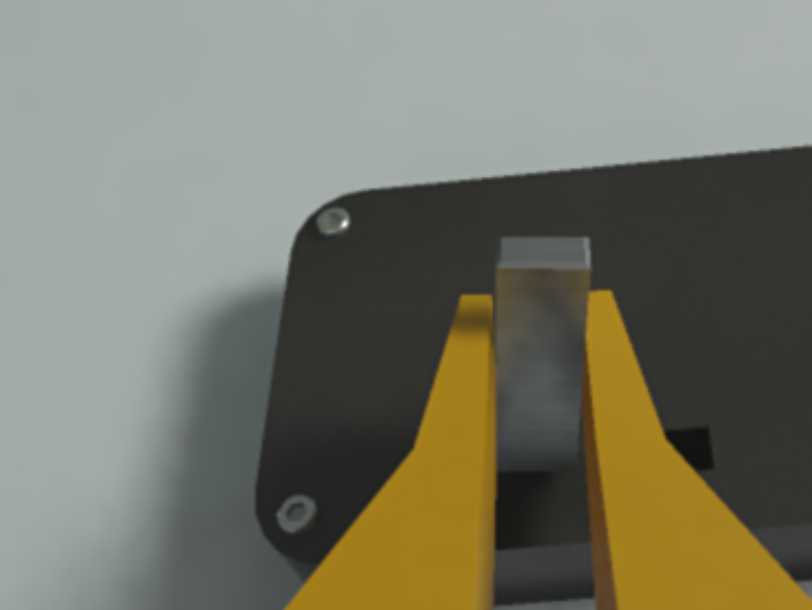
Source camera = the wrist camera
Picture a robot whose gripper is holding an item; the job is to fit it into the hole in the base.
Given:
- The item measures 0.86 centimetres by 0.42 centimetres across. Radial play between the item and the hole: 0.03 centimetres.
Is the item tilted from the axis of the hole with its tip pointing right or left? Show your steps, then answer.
Tip at (535, 457)
30 mm back along its center line: (543, 252)
If it were straight, that would be at (490, 311)
The difference has a component of 60.4 px right
At about 11.17 px/mm, that's 60.4 / 11.17 = 5.4 mm
Its back end leans asin(5.4 / 30) = 10° that way, so its tip points left
Answer: left
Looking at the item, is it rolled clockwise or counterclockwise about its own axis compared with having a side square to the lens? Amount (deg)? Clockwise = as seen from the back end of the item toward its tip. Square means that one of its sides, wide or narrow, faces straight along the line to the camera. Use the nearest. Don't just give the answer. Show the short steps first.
Across its tip, its midline runs from (499, 457) to (570, 457)
Square to the camera, that would run from (499, 456) to (570, 458)
So it's rolled about 2° counterclockwise
Answer: 2° counterclockwise
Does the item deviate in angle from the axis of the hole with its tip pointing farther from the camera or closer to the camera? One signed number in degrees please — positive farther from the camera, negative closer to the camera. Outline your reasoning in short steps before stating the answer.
If it were straight, the item would be seen about 26° from end-on
It's seen about 37° from end-on
Its back end leans 37 - 26 = 11° farther from the camera, so its tip points closer to the camera
Answer: -11
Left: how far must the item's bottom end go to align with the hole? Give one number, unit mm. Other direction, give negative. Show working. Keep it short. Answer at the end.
Tip at (535, 457), hole at (667, 450)
Gap along the axis ≈ 2.3 mm
Pushed straight in, it lands at (538, 466)
Its miss has a component of 130.3 px left
Scale that way ≈ 9.12 px/mm
Offset = 130.3 / 9.12 = 14.3 mm
Answer: -14.3
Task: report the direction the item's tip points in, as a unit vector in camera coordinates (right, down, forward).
[-0.05, 0.80, 0.60]
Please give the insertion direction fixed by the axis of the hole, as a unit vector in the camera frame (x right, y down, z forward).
[0.10, 0.64, 0.76]
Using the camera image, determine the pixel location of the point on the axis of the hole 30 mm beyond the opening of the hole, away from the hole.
(655, 305)
